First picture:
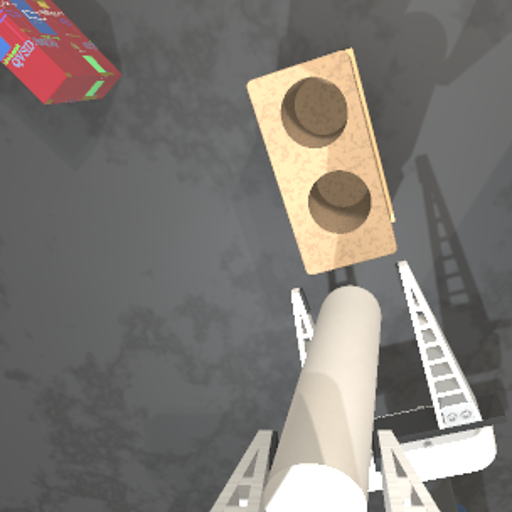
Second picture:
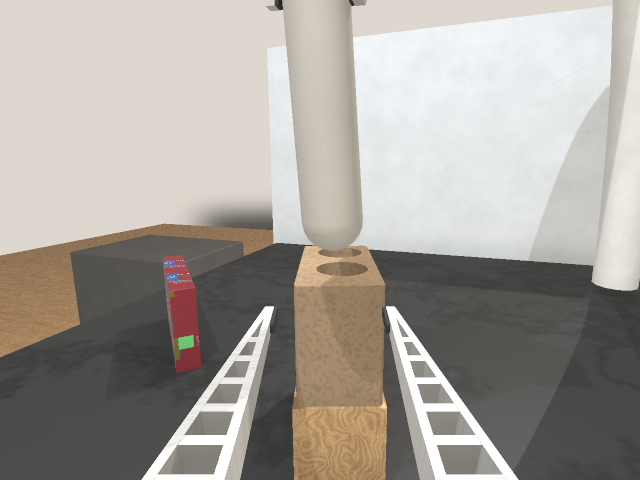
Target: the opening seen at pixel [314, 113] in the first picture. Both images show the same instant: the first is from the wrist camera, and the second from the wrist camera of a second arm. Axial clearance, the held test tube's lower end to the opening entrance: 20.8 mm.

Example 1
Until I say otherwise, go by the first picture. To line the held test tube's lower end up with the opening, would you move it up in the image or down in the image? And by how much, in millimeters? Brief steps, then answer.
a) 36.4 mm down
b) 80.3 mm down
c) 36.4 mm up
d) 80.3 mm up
Tip at (352, 304), opening at (314, 113)
Gap along the axis ≈ 20.8 mm
Pushed straight in, it lands at (353, 288)
Its miss has a component of 173.4 px down in the image
Scale that way ≈ 2.16 px/mm
Offset = 173.4 / 2.16 = 80.3 mm
Final answer: d
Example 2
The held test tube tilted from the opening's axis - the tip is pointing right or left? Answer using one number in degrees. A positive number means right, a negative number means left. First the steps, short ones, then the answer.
Tip at (352, 304)
50 mm back along its center line: (342, 357)
If it were straight, that would be at (350, 354)
The difference has a component of 8.3 px left
At about 2.65 px/mm, that's 8.3 / 2.65 = 3.1 mm
Its tail end leans asin(3.1 / 50) = 4° that way, so its tip points right
Final answer: 4
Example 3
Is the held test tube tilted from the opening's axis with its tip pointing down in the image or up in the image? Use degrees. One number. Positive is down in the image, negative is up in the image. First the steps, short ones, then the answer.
Tip at (352, 304)
50 mm back along its center line: (342, 357)
If it were straight, that would be at (350, 354)
The difference has a component of 3.4 px down in the image
At about 2.36 px/mm, that's 3.4 / 2.36 = 1.4 mm
Its tail end leans asin(1.4 / 50) = 2° that way, so its tip points up in the image
Final answer: -2
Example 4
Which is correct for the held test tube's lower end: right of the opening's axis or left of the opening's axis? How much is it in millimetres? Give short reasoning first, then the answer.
Tip at (352, 304), opening at (314, 113)
Gap along the axis ≈ 20.8 mm
Pushed straight in, it lands at (353, 288)
Its miss has a component of 40.2 px right
Scale that way ≈ 2.16 px/mm
Offset = 40.2 / 2.16 = 18.6 mm
Final answer: Right, 18.6 mm
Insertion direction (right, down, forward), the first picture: [0.06, -0.41, 0.91]
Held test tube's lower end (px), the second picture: (334, 249)
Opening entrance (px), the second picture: (339, 252)
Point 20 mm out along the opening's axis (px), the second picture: (339, 222)
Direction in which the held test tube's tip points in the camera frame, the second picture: [0.07, 0.98, 0.20]
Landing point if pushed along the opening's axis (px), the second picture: (334, 293)
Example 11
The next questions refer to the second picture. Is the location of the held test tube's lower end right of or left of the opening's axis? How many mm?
Left, 2.9 mm
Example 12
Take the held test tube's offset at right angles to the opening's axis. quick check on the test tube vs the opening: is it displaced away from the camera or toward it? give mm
toward the camera, 82.5 mm
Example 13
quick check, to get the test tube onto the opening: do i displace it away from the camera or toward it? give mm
away from the camera, 82.5 mm
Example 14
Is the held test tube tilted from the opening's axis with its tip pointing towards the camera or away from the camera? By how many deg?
Away, 1°
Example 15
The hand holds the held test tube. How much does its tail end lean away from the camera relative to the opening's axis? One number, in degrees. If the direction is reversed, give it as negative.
-1
